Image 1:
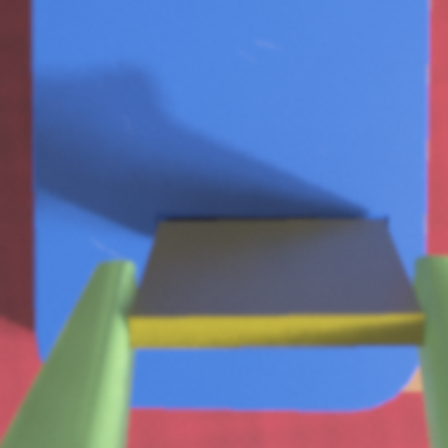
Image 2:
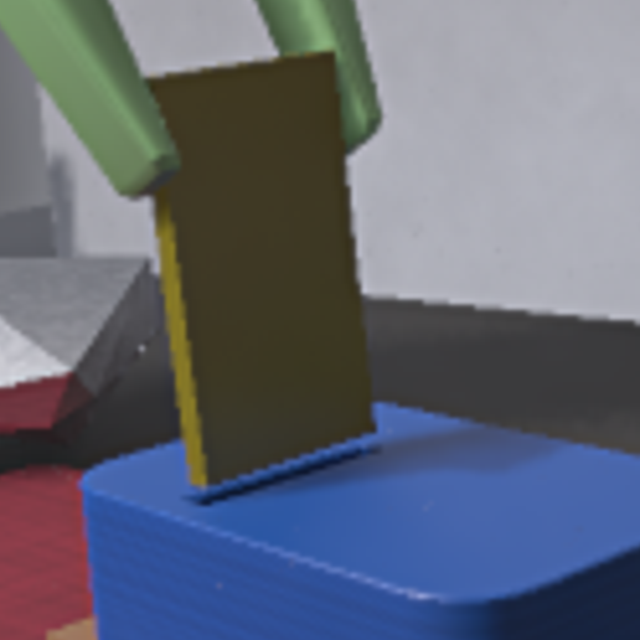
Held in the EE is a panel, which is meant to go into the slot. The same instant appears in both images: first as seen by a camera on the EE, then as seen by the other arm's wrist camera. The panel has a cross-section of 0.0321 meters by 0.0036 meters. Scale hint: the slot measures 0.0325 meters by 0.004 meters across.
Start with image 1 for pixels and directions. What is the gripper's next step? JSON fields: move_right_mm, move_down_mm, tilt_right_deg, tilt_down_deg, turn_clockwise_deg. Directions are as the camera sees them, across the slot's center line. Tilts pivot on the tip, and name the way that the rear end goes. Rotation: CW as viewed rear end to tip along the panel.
{"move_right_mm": 0.0, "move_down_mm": 0.1, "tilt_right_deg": 0, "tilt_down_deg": -4, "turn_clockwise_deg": 1}
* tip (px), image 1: [271, 232]
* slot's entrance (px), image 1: [271, 231]
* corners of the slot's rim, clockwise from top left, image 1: [159, 216], [384, 218], [384, 245], [159, 244]
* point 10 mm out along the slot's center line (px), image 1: [271, 240]
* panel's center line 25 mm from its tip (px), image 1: [272, 271]
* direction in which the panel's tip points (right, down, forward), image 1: [0.08, -0.17, 0.98]
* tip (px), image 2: [286, 458]
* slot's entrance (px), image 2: [286, 473]
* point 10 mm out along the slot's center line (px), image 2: [282, 404]
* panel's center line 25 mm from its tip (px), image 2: [264, 282]
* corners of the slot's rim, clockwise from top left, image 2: [187, 499], [361, 444], [380, 448], [205, 504]
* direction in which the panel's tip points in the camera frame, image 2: [0.14, 0.96, 0.23]
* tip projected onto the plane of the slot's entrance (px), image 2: [287, 473]
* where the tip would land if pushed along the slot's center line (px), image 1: [271, 230]
